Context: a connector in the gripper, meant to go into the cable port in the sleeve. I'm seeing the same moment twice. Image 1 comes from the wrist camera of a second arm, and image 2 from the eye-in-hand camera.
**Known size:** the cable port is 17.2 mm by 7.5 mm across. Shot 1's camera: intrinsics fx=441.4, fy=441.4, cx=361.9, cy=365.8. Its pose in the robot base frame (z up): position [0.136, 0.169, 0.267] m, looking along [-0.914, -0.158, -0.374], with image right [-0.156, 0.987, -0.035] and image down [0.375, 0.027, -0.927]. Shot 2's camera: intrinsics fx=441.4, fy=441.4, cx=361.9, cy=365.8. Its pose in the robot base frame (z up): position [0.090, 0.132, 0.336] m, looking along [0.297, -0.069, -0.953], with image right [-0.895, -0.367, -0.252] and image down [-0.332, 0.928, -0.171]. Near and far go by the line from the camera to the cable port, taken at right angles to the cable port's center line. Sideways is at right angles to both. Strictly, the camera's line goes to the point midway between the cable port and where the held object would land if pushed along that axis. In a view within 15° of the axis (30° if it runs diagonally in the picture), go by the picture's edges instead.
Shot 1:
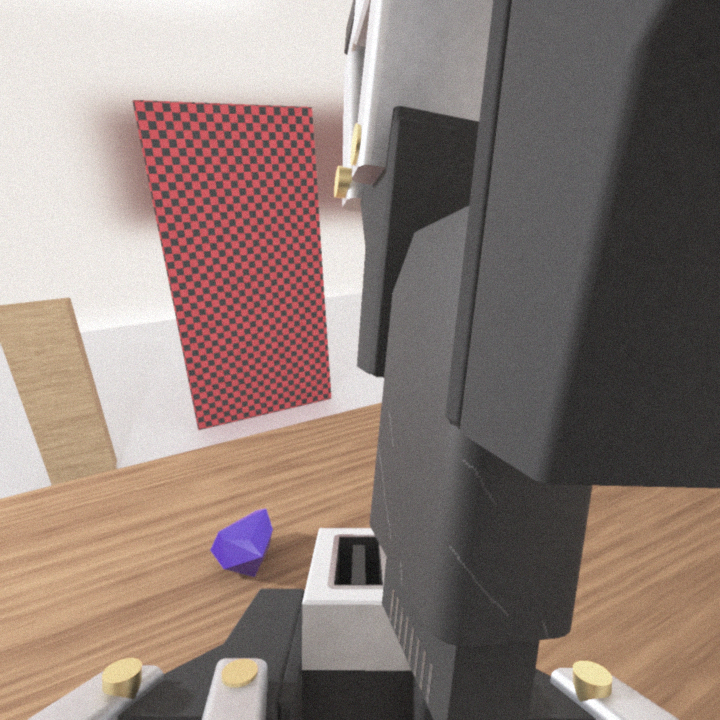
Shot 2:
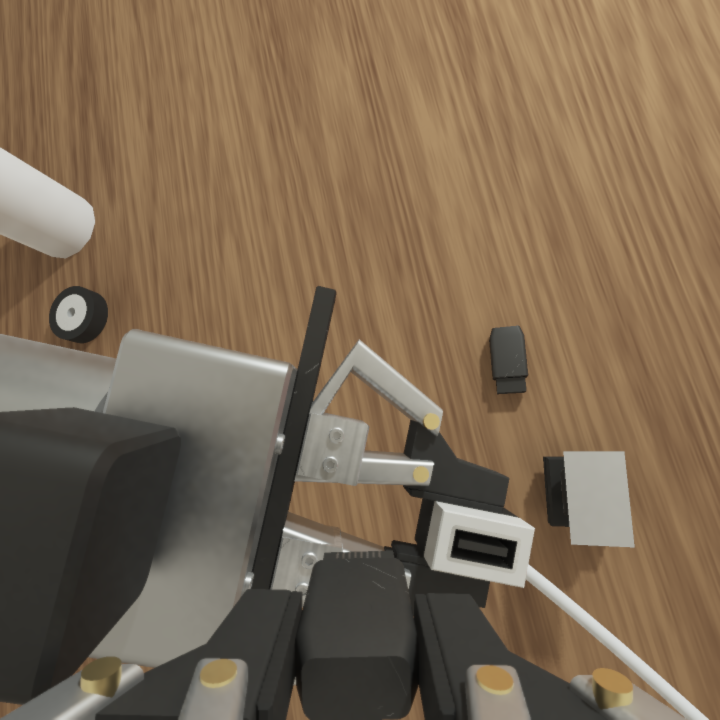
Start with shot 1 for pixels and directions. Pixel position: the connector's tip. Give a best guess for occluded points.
[441, 658]
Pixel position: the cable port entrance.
[358, 558]
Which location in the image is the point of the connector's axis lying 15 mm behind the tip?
[459, 509]
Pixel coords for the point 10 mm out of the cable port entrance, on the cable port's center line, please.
[359, 501]
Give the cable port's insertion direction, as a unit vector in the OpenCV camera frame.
[-0.01, 1.00, 0.05]
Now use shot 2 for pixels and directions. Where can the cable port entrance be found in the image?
[484, 549]
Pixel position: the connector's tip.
[359, 565]
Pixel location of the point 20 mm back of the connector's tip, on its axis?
[358, 611]
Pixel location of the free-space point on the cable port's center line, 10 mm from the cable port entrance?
[497, 563]
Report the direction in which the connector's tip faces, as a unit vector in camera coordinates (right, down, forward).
[0.00, -0.01, 1.00]
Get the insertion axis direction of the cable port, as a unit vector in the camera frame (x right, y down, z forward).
[-0.06, 0.06, 1.00]
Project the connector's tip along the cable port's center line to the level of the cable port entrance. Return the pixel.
[357, 556]
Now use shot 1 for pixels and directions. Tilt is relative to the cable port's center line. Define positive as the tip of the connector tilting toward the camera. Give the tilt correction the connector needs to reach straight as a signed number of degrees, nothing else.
3
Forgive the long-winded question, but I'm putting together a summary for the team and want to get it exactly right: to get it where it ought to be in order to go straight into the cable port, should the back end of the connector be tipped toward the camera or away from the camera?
Away
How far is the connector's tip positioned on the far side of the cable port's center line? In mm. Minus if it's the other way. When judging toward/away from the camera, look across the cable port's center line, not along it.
-32.0
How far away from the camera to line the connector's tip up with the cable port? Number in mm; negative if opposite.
32.0
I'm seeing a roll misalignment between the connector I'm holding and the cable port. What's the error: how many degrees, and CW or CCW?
14° CCW
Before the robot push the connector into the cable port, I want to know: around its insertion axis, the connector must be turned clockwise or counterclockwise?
Clockwise
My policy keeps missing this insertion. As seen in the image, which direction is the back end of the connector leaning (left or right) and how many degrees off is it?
Right, 5 degrees
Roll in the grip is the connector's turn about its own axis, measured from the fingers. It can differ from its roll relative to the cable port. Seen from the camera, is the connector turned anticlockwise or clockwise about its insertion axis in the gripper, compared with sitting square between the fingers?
Anticlockwise
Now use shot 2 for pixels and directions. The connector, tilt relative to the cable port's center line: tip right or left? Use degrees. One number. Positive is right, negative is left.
5
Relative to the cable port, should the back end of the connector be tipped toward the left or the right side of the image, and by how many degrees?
Toward the right side, 5 degrees
